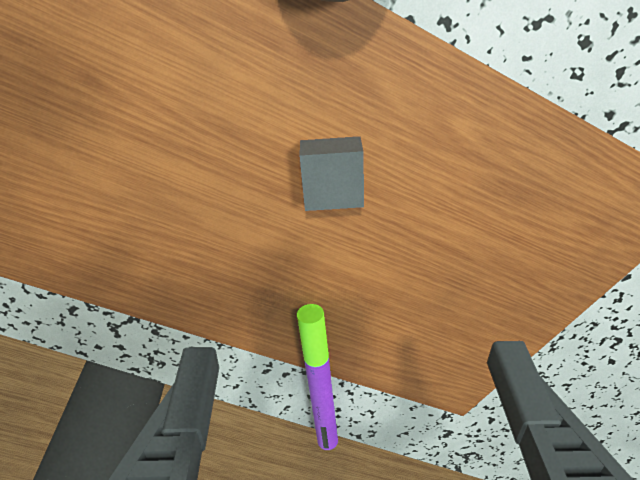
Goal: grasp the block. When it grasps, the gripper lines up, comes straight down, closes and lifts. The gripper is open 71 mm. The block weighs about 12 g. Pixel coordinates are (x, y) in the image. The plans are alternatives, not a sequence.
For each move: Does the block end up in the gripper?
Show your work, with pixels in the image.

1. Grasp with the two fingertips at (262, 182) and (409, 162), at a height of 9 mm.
Way in: clear.
The fingers overlap it by 6 mm from their tips.
Width at the pads: 29 mm
Once gripped, the pads press on it about 5° from head-on.
Weight: about 12 g
Center of mass: (332, 174), 2 mm horizontally from the middle of where it's gripped
The pads can hold that.
Answer: Yes.

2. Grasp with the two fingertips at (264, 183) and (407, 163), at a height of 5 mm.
Way in: clear.
The fingers overlap it by 11 mm from their tips.
Width at the pads: 29 mm
Once gripped, the pads press on it head-on.
Weight: about 12 g
Center of mass: (332, 174), 2 mm horizontally from the middle of where it's gripped
The pads can hold that.
Answer: Yes.

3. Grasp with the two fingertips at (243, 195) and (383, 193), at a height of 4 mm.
Way in: clear.
The fingers overlap it by 11 mm from their tips.
Width at the pads: 29 mm
Once gripped, the pads press on it head-on.
Weight: about 12 g
Center of mass: (332, 174), 14 mm horizontally from the middle of where it's gripped
The pads can hold that.
Answer: Yes.

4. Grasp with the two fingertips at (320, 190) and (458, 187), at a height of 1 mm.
Way in: a finger hits the block at (320, 198).
Answer: No.

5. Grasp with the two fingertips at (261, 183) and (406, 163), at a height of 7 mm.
Way in: clear.
The fingers overlap it by 9 mm from their tips.
Width at the pads: 29 mm
Once gripped, the pads press on it about 5° from head-on.
Weight: about 12 g
Center of mass: (332, 174), 0 mm horizontally from the middle of where it's gripped
The pads can hold that.
Answer: Yes.
